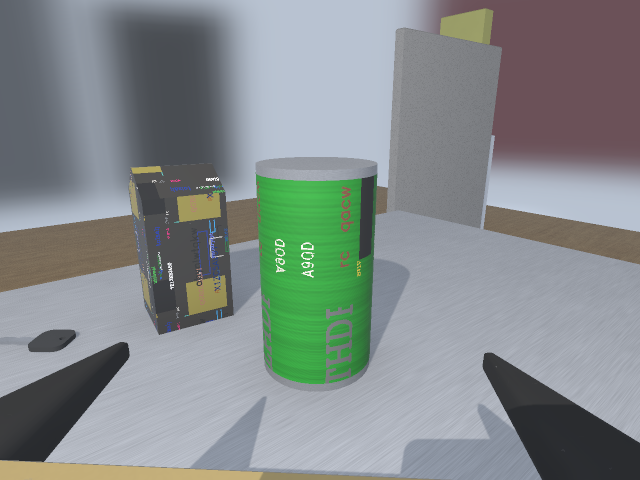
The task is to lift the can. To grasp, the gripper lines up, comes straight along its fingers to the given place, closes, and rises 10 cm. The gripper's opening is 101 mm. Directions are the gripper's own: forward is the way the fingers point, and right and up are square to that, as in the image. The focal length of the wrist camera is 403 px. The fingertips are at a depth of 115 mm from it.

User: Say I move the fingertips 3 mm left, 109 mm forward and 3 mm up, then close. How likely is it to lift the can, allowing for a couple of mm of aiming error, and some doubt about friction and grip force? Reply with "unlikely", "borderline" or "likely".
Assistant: borderline

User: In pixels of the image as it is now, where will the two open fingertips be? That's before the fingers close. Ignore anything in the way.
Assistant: [222, 233] and [408, 236]

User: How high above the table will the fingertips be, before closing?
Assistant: 85 mm
